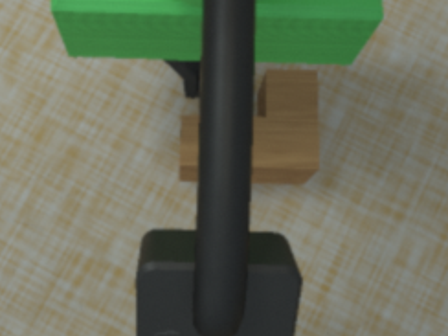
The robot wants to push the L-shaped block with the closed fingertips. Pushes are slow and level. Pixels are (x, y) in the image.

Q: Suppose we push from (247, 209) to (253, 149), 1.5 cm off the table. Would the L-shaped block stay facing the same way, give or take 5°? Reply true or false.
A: true
